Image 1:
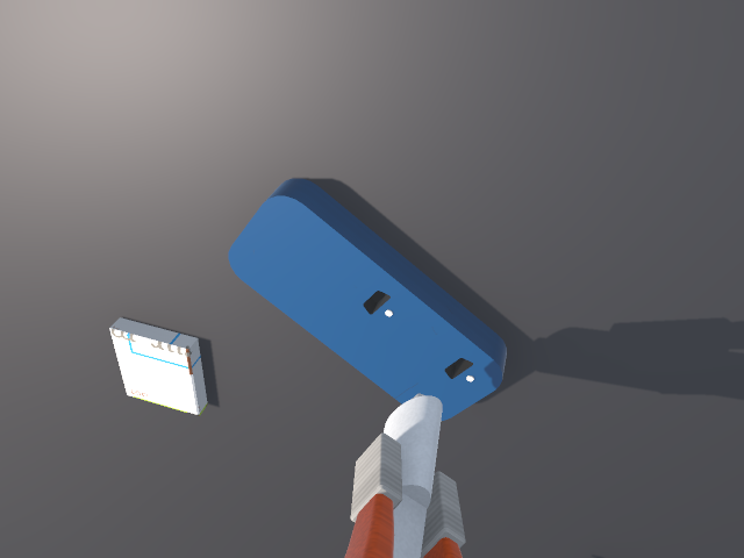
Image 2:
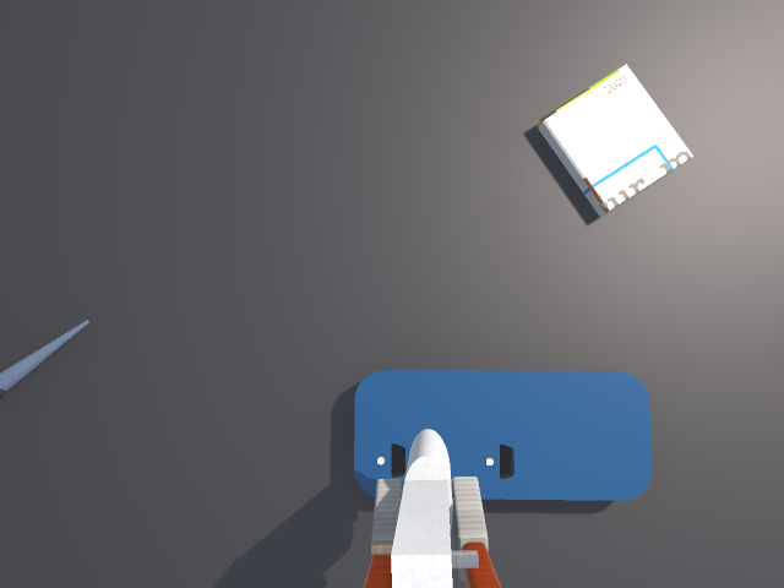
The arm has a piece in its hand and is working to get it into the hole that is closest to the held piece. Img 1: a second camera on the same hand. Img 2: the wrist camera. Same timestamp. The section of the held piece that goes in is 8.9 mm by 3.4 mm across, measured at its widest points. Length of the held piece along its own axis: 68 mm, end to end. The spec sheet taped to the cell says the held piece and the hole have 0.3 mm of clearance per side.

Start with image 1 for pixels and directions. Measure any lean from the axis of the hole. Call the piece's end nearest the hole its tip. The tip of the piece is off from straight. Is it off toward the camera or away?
away
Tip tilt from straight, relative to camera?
3.5° away from the camera.
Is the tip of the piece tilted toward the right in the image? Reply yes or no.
no
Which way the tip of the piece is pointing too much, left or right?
It points too much to the left.
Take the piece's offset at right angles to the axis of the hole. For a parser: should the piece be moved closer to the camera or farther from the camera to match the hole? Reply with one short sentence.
It should be moved farther from the camera.
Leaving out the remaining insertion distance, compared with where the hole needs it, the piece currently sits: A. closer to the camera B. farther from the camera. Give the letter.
A
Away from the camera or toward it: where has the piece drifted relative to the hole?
Toward it
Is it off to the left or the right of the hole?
left
